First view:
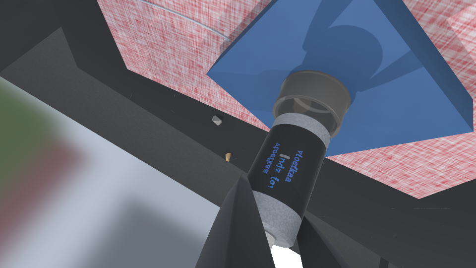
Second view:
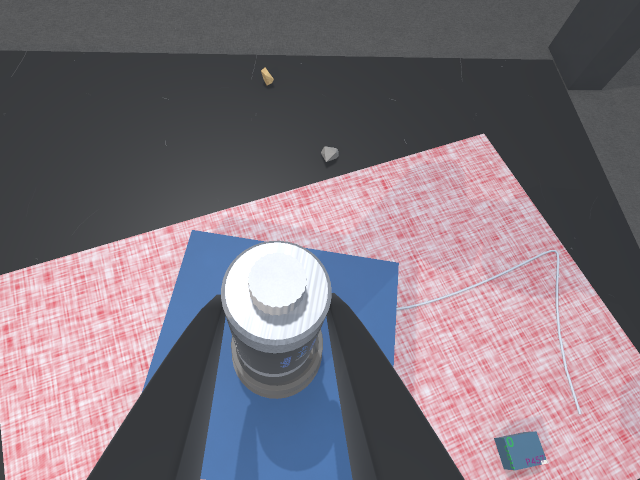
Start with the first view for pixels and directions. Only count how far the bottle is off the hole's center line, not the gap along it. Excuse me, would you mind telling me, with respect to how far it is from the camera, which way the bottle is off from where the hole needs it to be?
Too far from the camera
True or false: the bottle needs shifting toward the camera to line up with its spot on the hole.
True
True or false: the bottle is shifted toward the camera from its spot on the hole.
False
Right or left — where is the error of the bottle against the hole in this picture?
Right
